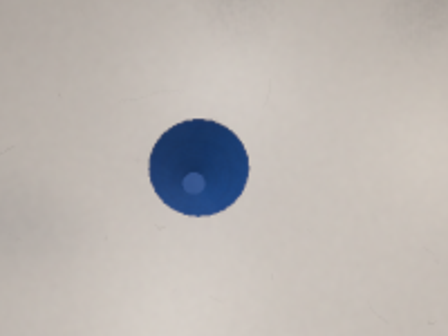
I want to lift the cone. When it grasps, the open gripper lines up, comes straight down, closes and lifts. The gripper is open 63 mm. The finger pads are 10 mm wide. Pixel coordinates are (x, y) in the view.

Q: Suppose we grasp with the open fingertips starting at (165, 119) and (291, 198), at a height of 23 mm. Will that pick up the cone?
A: No.
